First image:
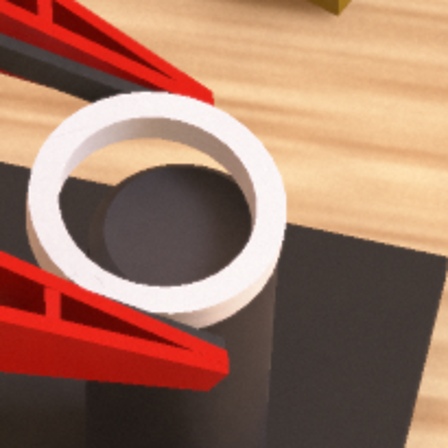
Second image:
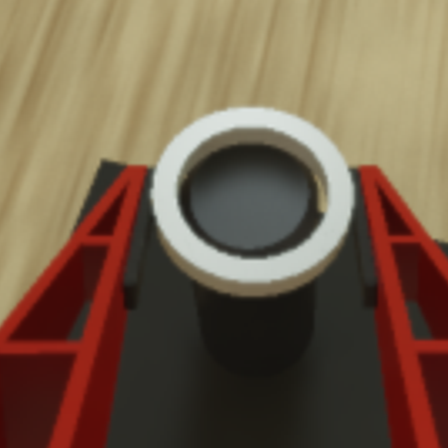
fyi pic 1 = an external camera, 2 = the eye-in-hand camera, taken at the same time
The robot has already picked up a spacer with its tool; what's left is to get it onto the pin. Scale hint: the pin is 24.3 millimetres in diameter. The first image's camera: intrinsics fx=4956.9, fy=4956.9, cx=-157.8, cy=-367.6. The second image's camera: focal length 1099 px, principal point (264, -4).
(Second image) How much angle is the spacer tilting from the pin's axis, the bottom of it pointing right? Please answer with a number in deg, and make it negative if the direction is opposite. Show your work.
Bottom at (251, 206)
10 mm back along its center line: (254, 172)
If it were straight, that would be at (250, 177)
The difference has a component of 4.2 px right
At about 6.26 px/mm, that's 4.2 / 6.26 = 0.7 mm
Its upper end leans asin(0.7 / 10) = 4° that way, so its bottom points left
Answer: -4

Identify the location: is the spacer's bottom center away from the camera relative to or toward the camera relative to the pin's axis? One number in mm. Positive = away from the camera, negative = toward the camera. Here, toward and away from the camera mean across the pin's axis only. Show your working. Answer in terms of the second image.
The second image: bottom at (251, 206), pin at (249, 193)
The first image: bottom at (153, 222), pin at (183, 231)
Let g be the gap along the axis, d the offset away from the second image's camera, and s the offset to the right in the second image
s ≈ 0.3 mm
In the second image it looks -2.1 mm out along the axis: 0.46 g + 0.89 d = -2.1
In the first image it looks 1.0 mm out along the axis: 0.58 g + 0.11 d - 0.81 s = 1.0
Solving: g = 2.9 mm, d = -3.8 mm
Answer: -3.8

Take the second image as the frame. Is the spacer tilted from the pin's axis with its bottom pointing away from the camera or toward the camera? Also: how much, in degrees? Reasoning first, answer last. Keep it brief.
If it were straight, the spacer would be seen about 27° from end-on
It's seen about 31° from end-on
Its upper end leans 31 - 27 = 4° away from the camera, so its bottom points toward the camera
Answer: Toward, 4 deg
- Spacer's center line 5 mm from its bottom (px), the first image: (157, 201)
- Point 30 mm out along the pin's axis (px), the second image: (243, 98)
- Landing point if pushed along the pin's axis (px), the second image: (252, 213)
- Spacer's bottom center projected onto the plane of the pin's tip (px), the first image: (153, 235)
